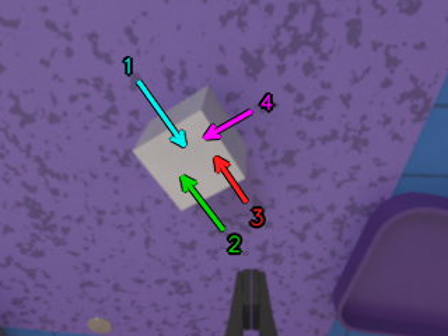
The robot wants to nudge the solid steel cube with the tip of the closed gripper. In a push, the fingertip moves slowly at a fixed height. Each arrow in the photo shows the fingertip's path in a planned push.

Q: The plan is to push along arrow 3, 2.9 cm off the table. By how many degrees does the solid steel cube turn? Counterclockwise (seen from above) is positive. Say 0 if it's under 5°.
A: 13
